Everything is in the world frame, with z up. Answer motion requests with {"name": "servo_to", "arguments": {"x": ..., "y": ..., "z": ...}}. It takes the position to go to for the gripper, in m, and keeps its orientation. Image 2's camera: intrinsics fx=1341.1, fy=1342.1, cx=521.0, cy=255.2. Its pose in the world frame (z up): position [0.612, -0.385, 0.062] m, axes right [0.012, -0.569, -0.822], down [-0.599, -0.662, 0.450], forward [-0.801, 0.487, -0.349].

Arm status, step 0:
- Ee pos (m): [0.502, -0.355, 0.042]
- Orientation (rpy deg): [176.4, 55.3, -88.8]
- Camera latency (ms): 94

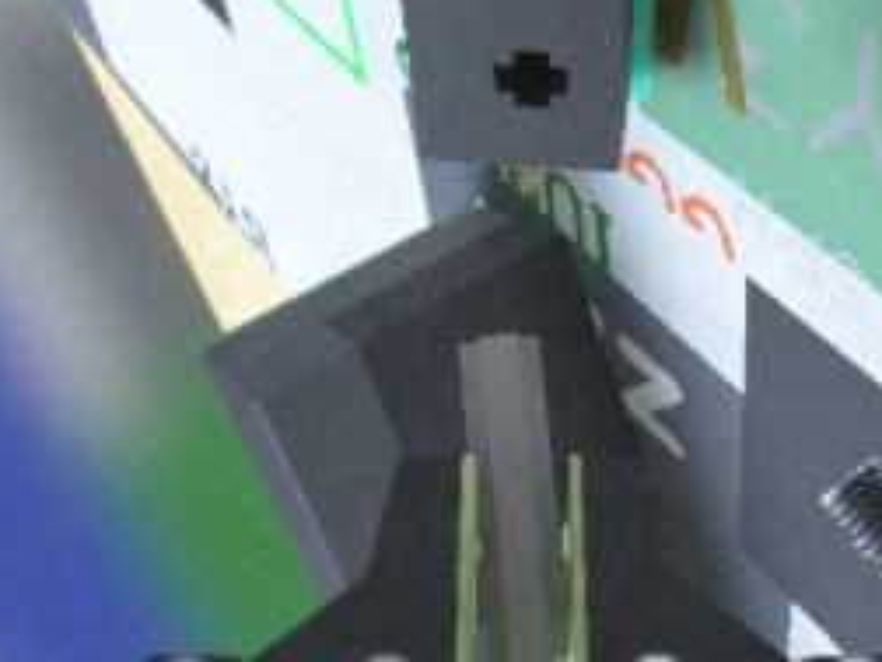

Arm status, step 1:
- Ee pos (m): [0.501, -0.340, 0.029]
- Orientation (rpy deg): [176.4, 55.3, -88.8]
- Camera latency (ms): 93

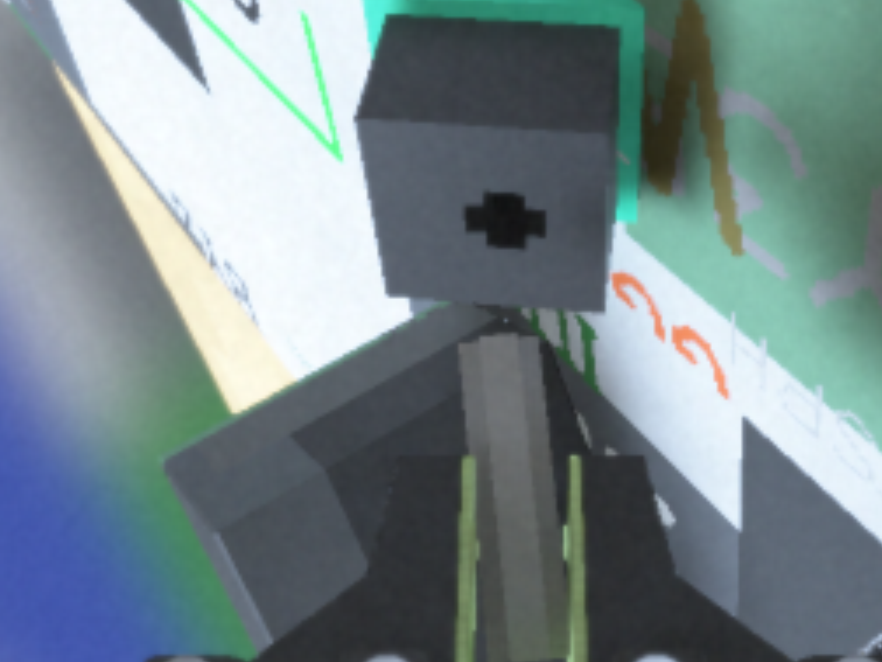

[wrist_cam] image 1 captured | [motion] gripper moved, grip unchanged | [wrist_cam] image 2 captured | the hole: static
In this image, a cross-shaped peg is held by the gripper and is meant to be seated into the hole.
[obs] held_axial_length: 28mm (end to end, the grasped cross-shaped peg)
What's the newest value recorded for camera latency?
93 ms
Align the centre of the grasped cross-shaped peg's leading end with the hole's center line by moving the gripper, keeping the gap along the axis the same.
{"name": "servo_to", "arguments": {"x": 0.509, "y": -0.339, "z": 0.029}}
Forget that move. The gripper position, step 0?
[0.502, -0.355, 0.042]
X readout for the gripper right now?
0.501
